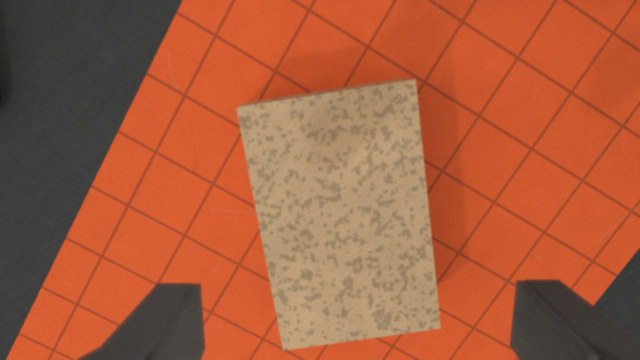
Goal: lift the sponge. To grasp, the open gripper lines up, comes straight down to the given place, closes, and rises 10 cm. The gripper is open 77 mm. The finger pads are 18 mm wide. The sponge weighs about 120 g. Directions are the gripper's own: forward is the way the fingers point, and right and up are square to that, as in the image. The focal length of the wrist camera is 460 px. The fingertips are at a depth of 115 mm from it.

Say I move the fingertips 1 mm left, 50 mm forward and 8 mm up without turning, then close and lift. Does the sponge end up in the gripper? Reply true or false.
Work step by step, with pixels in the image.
Open fingertips: (234, 220) and (454, 218)
Their height above the table: 32 mm
Way in: clear.
Between the pads: nothing. They close 5 mm short of it.
Answer: false

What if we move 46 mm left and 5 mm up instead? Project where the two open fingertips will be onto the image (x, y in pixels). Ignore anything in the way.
(16, 299) and (329, 296)

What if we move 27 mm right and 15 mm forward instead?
(312, 287) and (585, 285)
